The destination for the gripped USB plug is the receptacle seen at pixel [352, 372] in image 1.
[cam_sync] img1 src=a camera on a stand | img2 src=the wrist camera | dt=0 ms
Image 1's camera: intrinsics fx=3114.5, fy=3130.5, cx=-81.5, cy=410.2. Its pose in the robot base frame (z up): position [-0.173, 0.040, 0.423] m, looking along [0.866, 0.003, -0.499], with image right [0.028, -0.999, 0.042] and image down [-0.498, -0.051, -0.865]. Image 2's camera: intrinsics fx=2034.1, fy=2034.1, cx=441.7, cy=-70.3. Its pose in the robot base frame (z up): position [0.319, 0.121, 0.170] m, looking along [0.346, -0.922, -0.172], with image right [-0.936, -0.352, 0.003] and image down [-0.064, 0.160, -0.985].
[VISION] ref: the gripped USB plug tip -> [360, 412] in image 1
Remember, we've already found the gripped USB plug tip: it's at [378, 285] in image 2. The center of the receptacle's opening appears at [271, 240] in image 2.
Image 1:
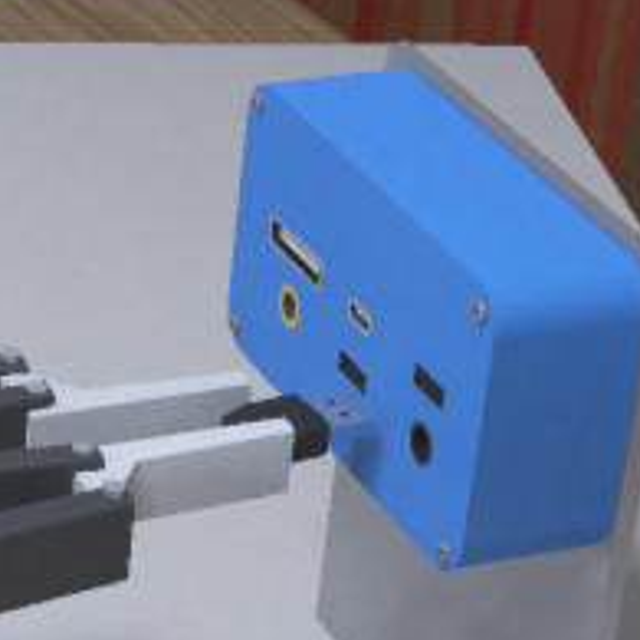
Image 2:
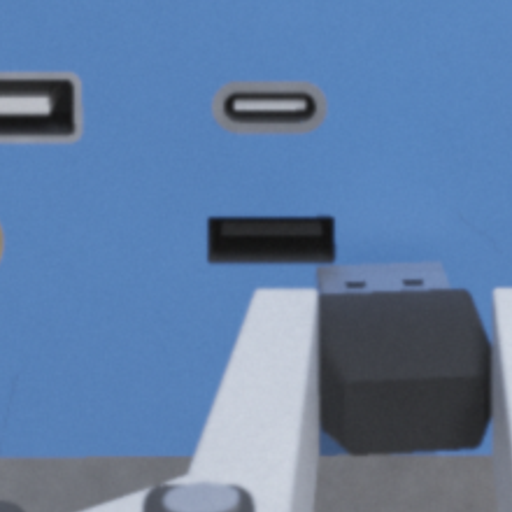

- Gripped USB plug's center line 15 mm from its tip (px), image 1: [298, 426]
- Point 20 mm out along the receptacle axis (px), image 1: [266, 385]
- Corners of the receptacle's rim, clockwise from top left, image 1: [340, 348], [367, 376], [364, 396], [338, 368]
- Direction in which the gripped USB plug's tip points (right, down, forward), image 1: [0.90, -0.19, 0.40]
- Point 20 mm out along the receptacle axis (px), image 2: [256, 314]
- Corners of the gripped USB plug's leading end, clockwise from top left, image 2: [315, 265], [441, 260], [441, 305], [315, 310]
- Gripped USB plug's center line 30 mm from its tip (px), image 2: [413, 413]
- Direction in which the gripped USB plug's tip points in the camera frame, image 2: [-0.12, -0.17, 0.98]
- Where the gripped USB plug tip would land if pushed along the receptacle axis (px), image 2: [379, 274]
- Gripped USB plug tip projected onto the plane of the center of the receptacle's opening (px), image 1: [373, 410]
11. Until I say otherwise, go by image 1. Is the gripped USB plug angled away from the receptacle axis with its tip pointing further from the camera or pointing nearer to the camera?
Further
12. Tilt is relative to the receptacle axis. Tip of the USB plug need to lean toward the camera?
Yes
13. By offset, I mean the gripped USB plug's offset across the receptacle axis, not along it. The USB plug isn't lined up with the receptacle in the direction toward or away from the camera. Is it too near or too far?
Too near
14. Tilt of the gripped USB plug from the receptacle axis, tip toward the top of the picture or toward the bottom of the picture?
Up
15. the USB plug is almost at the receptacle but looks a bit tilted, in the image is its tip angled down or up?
its tip is angled up.
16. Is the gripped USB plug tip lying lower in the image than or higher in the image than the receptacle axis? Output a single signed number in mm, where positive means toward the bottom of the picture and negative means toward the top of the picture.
8.5
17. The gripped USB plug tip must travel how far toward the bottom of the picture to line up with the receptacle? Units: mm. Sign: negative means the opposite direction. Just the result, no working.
-8.5
